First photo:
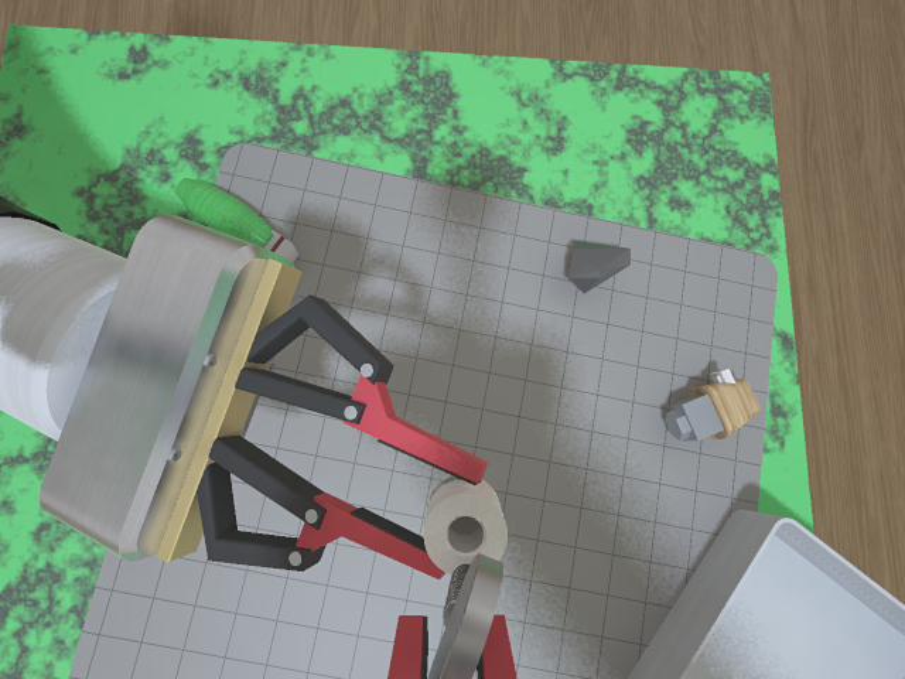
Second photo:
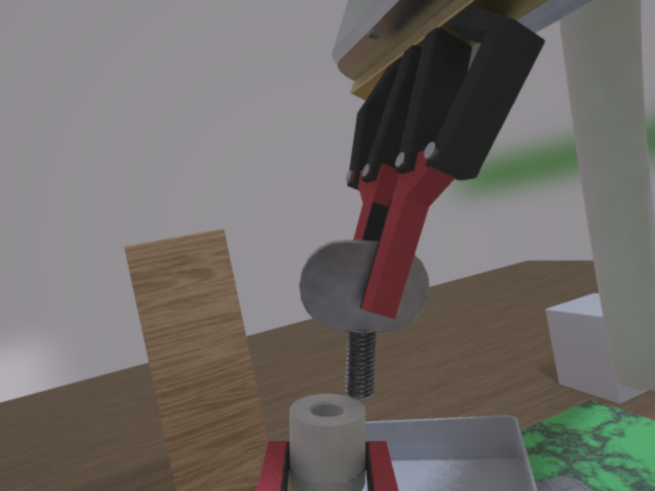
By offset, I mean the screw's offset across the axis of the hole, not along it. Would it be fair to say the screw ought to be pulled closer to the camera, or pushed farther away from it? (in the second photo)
pulled
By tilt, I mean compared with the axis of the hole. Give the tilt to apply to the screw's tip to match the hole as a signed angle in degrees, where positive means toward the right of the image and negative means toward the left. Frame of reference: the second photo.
+2°
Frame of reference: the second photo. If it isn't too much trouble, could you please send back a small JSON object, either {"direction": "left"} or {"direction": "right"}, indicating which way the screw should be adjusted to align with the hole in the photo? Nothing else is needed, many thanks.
{"direction": "left"}
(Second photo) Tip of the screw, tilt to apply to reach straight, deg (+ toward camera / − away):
5°
